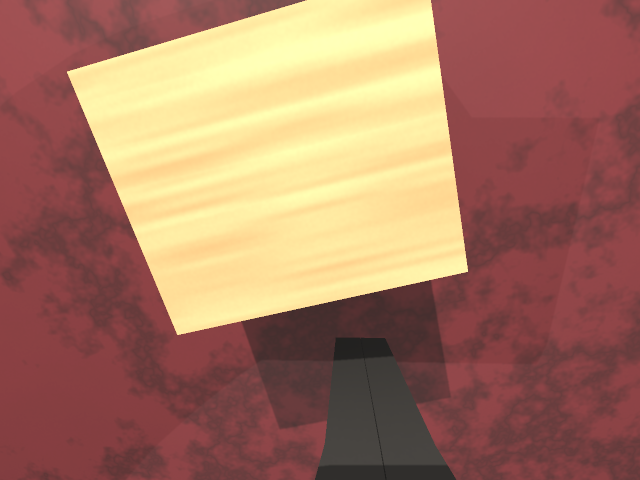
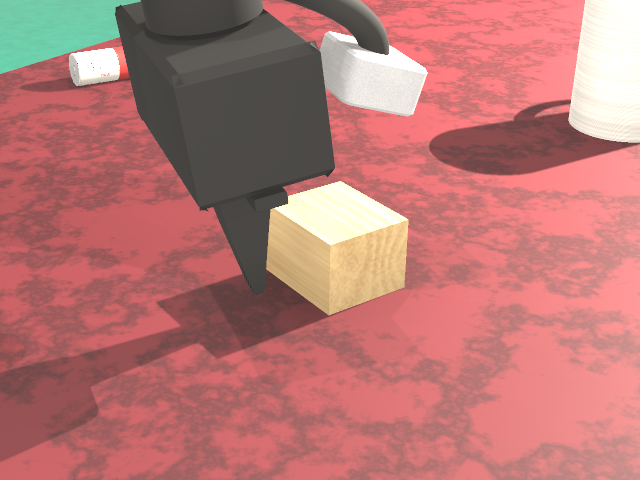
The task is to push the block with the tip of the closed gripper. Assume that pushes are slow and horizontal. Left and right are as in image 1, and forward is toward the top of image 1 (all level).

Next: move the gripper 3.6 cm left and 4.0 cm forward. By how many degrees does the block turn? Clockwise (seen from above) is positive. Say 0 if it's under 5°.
33

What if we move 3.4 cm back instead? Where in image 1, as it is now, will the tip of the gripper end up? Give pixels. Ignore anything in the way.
(356, 436)
